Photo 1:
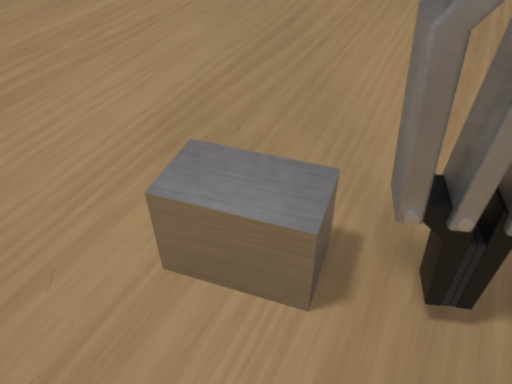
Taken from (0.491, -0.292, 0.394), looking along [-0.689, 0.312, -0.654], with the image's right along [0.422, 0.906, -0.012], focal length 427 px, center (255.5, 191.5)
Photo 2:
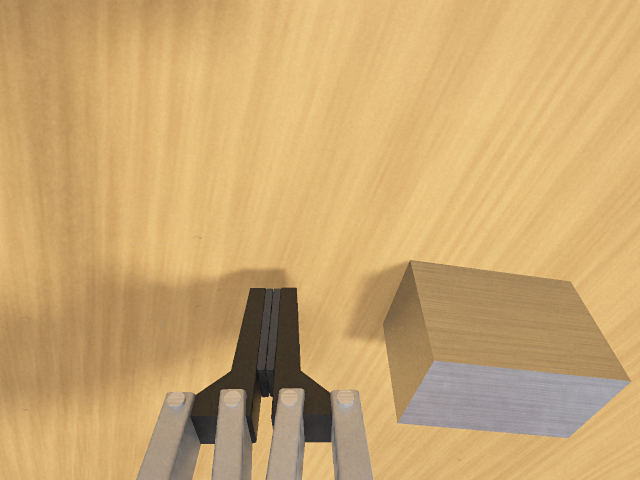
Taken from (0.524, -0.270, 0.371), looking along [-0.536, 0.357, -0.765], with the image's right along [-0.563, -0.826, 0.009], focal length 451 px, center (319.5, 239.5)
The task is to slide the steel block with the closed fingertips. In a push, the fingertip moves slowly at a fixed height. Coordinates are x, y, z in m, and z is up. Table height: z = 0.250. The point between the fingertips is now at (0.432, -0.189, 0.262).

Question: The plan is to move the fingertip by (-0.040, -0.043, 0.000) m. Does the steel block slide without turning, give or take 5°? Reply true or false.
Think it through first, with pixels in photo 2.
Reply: The push goes from (274, 303) to (434, 318).
In photo 2, it goes mostly right.
The center of mass is at (488, 348). Projected to the push's height, it's at (481, 327).
The push's line passes through the center of mass.
Pushing right, through the center of mass, slides it with almost no turn.
Answer: true

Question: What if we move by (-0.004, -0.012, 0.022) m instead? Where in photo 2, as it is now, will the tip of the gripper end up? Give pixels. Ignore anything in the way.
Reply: (307, 348)

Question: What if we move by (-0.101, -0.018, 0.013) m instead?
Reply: (446, 436)

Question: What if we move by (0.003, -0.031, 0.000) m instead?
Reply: (344, 262)

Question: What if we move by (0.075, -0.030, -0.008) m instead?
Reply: (190, 73)

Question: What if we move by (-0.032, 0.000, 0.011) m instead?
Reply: (325, 371)
